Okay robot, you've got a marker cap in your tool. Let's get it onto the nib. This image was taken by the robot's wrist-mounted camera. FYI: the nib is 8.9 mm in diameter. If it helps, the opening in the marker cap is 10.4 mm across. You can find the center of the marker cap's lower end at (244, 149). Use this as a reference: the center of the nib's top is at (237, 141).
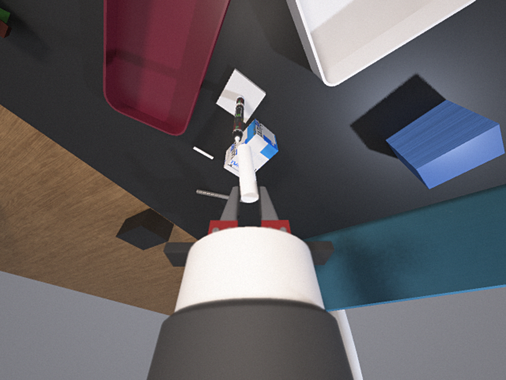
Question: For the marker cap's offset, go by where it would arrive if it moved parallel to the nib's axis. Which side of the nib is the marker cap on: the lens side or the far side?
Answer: the far side
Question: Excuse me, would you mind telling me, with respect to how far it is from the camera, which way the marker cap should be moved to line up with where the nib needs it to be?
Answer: Nearer the camera
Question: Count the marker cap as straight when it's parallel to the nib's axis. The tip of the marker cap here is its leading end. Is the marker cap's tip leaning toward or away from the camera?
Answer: It's leaning toward the camera.
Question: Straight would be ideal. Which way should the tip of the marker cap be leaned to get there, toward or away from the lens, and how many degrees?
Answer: Away from the lens, 8°
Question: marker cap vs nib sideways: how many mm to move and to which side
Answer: 6.8 mm, left
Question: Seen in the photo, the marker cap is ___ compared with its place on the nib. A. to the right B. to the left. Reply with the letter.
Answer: A
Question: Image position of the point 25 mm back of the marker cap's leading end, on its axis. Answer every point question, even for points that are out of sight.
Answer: (246, 168)
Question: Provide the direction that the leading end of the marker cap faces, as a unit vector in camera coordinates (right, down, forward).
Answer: [-0.11, -0.79, 0.60]
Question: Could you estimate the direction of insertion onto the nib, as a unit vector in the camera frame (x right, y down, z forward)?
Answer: [-0.02, -0.70, 0.71]
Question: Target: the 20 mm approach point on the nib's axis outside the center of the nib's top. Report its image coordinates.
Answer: (236, 153)
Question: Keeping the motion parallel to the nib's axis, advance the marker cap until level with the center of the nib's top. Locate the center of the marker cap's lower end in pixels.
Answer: (244, 145)
